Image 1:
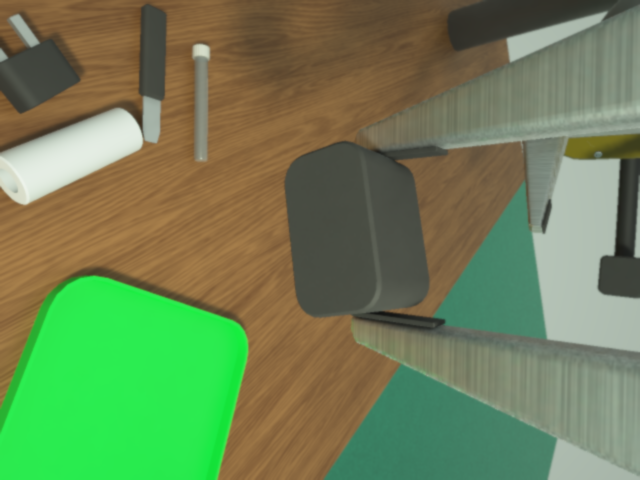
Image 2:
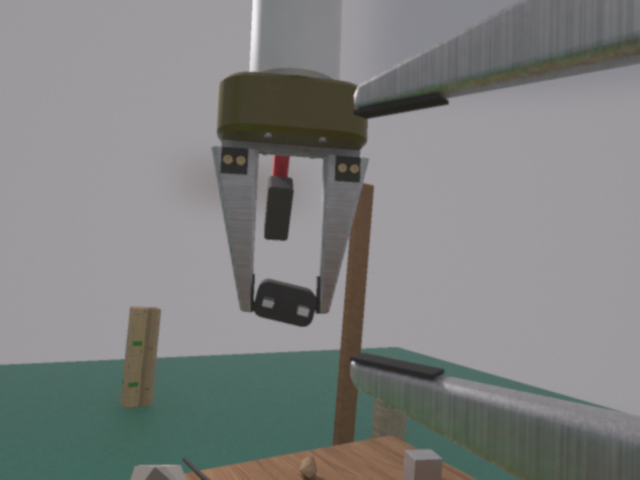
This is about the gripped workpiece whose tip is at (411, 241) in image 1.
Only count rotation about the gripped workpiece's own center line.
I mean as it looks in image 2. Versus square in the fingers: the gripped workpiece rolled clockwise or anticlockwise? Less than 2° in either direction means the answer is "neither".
Clockwise
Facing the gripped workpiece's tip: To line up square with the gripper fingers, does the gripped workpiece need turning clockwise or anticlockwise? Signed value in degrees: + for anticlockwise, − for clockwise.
11.5
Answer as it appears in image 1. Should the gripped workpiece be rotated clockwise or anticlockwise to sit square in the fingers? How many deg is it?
Clockwise, 11.5°
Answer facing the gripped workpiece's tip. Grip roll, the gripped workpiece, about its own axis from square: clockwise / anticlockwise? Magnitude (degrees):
Clockwise, 11.5°
